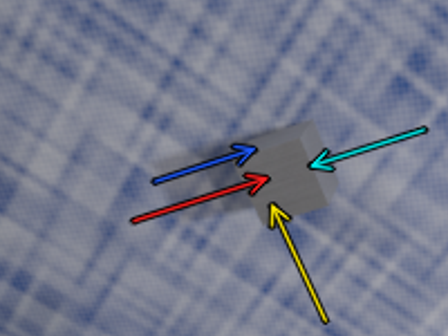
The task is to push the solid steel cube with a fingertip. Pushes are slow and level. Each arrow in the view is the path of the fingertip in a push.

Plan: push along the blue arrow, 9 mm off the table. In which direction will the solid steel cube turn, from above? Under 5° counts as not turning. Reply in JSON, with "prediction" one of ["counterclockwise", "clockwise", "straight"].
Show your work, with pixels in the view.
The push goes from [154, 181] to [253, 149].
In the view, it goes mostly right.
The center of mass is at [288, 171].
The push's line passes above the center of mass.
Pushing right, above the center of mass, turns it clockwise.
Answer: {"prediction": "clockwise"}
